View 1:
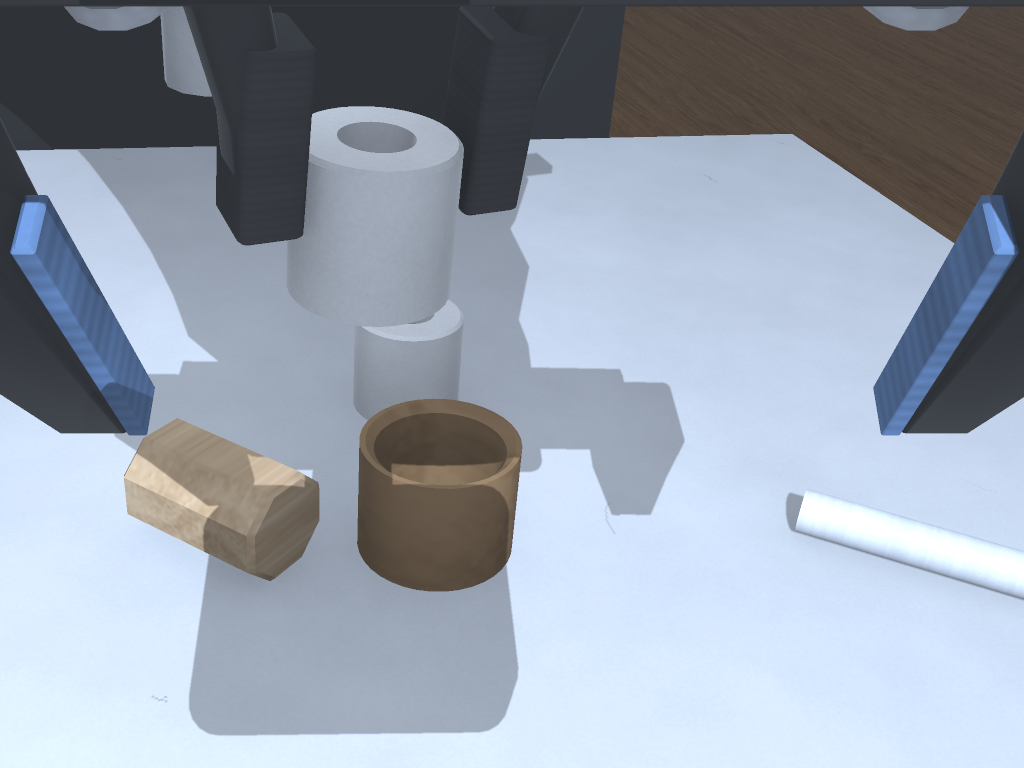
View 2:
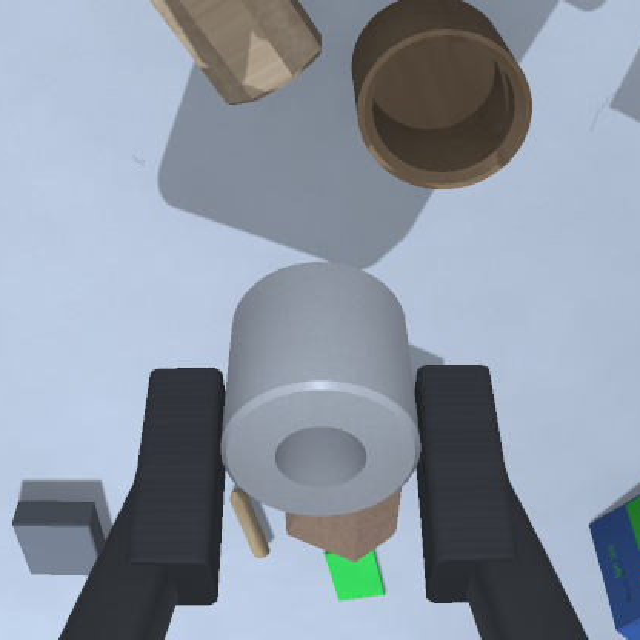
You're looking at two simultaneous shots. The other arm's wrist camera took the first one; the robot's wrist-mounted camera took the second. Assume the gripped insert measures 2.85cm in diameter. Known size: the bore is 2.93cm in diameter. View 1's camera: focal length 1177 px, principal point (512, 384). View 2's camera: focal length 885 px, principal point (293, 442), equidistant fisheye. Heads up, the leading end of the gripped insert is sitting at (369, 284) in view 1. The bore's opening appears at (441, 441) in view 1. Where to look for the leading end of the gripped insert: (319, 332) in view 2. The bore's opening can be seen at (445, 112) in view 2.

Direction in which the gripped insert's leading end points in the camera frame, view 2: [0.01, -0.74, 0.68]
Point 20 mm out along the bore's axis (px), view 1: (446, 361)
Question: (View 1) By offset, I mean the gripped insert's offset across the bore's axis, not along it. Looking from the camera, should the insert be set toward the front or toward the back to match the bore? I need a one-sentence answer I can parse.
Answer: It should be set toward the back.
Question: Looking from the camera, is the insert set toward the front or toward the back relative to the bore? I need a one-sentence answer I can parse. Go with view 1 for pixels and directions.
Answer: It is set toward the front.
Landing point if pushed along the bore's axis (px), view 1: (363, 515)
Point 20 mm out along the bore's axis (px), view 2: (460, 153)
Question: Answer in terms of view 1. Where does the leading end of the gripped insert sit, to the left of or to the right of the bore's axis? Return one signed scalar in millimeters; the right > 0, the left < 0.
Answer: -15
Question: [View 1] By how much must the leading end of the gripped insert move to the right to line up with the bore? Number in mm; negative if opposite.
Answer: 15
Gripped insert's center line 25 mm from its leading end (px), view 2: (320, 445)
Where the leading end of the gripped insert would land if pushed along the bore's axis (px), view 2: (316, 190)
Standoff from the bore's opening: 50 mm
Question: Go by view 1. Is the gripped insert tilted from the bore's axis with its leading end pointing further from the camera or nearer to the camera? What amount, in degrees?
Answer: Further, 3°
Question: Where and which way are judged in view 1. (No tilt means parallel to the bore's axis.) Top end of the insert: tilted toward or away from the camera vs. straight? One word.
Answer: toward
